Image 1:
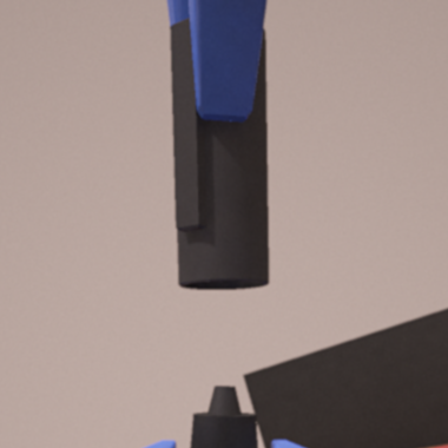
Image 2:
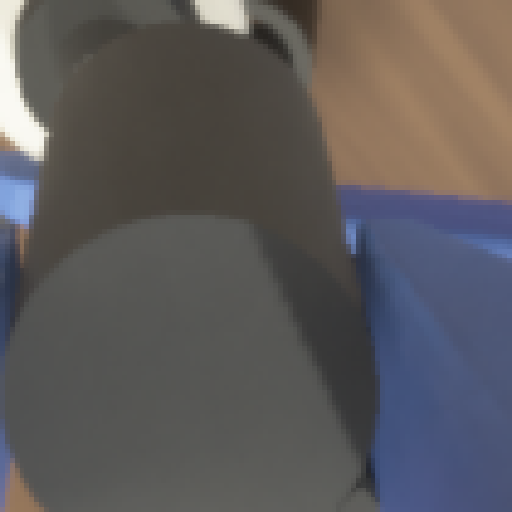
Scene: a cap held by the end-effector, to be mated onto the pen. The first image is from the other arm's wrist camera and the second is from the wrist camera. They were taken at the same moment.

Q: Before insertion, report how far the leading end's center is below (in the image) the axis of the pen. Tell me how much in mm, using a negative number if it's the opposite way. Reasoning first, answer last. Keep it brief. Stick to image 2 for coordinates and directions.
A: Leading end at x=184, y=158, pen at x=103, y=82
Gap along the axis ≈ 20.3 mm
Pushed straight on, it lands at x=183, y=98
Its miss has a component of 16.4 px down in the image
Scale that way ≈ 13.69 px/mm
Offset = 16.4 / 13.69 = 1.2 mm
=> 1.2
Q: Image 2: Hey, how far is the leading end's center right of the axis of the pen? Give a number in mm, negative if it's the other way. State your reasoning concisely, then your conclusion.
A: Leading end at x=184, y=158, pen at x=103, y=82
Gap along the axis ≈ 20.3 mm
Pushed straight on, it lands at x=183, y=98
Its miss has a component of 79.9 px right
Scale that way ≈ 13.93 px/mm
Offset = 79.9 / 13.93 = 5.7 mm
=> 5.7
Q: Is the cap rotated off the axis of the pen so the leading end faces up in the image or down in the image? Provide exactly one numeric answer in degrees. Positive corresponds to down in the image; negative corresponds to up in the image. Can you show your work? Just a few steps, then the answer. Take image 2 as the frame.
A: Leading end at x=184, y=158
30 mm back along its center line: x=187, y=293
If it were straight, that would be at x=186, y=276
The difference has a component of 16.7 px down in the image
At about 17.94 px/mm, that's 16.7 / 17.94 = 0.9 mm
Its rear end leans asin(0.9 / 30) = 2° that way, so its leading end points up in the image
=> -2
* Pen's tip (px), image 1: x=224, y=386
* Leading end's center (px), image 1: x=223, y=285
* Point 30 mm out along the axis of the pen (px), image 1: x=226, y=241
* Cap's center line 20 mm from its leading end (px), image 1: x=221, y=182
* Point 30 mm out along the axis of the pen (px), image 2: x=91, y=173
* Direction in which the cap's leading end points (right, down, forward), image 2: [0.00, -0.25, 0.97]
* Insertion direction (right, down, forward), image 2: [0.00, -0.22, 0.98]
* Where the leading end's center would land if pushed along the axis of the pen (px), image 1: x=223, y=387
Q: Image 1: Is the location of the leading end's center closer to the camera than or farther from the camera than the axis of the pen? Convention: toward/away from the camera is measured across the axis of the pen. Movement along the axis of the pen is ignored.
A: Closer
